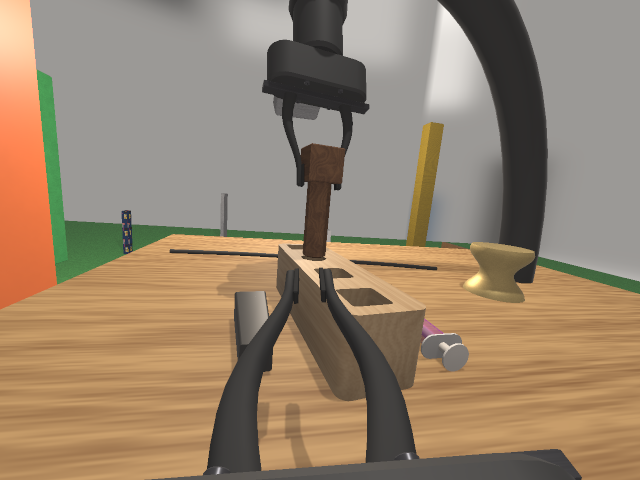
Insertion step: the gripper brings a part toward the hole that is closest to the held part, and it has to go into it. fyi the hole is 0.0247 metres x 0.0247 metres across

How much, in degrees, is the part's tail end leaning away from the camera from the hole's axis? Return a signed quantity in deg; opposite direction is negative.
0
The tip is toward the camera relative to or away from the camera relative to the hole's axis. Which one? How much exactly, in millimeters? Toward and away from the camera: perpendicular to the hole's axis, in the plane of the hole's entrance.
Hard to tell from this view: probably between 5.0 mm toward and 14.0 mm away. A closer look or another angle would help.
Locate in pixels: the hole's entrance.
[313, 257]
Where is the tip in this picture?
[313, 255]
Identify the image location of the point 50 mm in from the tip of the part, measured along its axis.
[317, 206]
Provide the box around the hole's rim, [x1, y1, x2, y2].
[301, 254, 326, 260]
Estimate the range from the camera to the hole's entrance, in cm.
27.2 cm
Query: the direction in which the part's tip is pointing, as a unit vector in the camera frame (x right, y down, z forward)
[-0.08, 0.98, 0.18]
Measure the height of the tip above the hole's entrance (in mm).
2.3 mm
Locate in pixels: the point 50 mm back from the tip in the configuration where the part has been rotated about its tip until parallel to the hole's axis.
[317, 206]
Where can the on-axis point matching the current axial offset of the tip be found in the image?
[313, 255]
